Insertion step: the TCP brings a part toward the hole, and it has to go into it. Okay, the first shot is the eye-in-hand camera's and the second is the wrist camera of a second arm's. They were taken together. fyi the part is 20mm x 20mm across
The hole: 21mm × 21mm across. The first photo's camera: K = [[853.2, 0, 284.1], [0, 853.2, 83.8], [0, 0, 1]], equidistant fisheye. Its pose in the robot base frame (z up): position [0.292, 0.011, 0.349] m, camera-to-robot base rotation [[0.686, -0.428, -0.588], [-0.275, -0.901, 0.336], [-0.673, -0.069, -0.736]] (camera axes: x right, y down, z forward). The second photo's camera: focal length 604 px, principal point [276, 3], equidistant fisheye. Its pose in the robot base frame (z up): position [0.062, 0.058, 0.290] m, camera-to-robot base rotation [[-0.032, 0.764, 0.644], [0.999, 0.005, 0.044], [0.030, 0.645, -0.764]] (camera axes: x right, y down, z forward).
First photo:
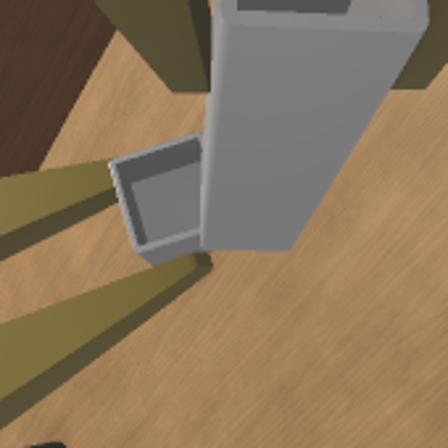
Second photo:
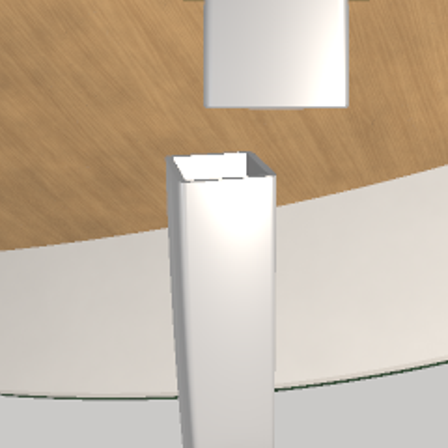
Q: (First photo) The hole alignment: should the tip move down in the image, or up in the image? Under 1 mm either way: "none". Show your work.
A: Tip at [246, 205], hole at [168, 191]
Gap along the axis ≈ 13.8 mm
Pushed straight in, it lands at [250, 217]
Its miss has a component of 26.2 px down in the image
Scale that way ≈ 4.17 px/mm
Offset = 26.2 / 4.17 = 6.3 mm
Answer: up

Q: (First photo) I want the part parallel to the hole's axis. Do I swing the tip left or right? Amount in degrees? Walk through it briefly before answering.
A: Tip at [246, 205]
50 mm back along its center line: [268, 131]
If it were straight, that would be at [227, 140]
The difference has a component of 40.4 px right
At about 6.21 px/mm, that's 40.4 / 6.21 = 6.5 mm
Its tail end leans asin(6.5 / 50) = 7° that way, so its tip points left
Answer: 7° right

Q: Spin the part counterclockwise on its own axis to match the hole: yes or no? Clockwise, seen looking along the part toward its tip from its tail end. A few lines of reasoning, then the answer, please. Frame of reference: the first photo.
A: Across its tip, its midline runs from [200, 204] to [292, 206]
Matched to the hole, that would run from [202, 218] to [290, 192]
So it's rolled about 18° clockwise
Answer: yes

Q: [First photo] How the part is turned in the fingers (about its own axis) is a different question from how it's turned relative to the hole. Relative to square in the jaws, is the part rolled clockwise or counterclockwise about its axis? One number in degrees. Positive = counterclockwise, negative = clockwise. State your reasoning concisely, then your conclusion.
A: Across its tip, its midline runs from [200, 204] to [292, 206]
Square in the fingers, that would run from [200, 204] to [292, 206]
So it's rolled about 0°
Answer: 0

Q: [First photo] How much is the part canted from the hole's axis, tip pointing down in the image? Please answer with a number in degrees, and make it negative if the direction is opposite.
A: 2

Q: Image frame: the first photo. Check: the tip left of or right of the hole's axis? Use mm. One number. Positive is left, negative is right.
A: -19.4

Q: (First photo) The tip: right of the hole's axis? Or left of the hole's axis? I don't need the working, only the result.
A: right
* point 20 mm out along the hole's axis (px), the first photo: [154, 170]
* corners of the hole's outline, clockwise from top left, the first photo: [114, 163], [197, 137], [224, 219], [138, 246]
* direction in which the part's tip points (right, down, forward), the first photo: [-0.11, 0.37, 0.92]
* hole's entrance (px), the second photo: [276, 104]
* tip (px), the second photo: [218, 165]
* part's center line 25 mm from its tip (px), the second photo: [220, 271]
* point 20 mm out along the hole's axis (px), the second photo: [276, 212]
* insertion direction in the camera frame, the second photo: [0.00, -0.99, 0.11]
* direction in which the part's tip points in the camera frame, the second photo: [0.01, -1.00, -0.02]
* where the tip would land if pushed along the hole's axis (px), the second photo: [218, 100]

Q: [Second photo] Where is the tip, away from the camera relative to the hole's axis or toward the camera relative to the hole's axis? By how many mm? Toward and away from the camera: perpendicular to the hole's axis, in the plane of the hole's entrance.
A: 17.0 mm away
